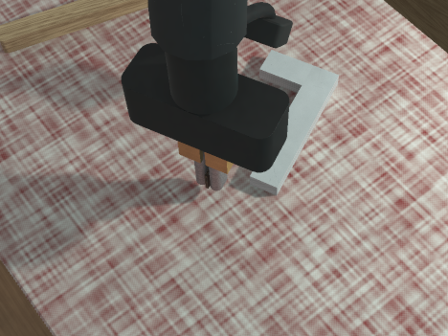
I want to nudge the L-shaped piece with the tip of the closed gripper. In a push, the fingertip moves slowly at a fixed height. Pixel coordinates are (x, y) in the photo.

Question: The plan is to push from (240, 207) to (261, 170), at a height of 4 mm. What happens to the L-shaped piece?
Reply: It slides along with almost no turn.
